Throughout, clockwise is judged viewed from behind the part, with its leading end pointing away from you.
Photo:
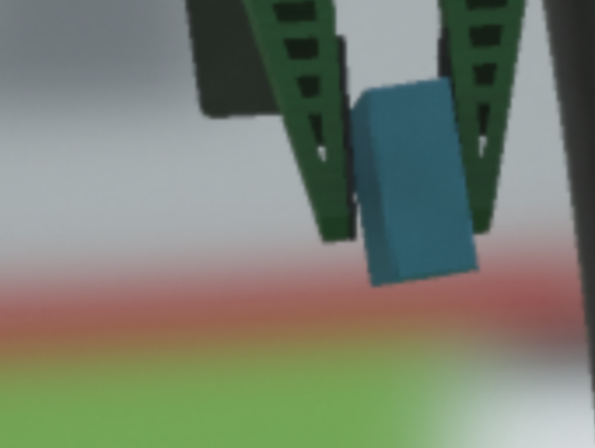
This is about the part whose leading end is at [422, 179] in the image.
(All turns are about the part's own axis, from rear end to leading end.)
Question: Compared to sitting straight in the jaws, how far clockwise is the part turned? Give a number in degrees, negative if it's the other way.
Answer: 5.6
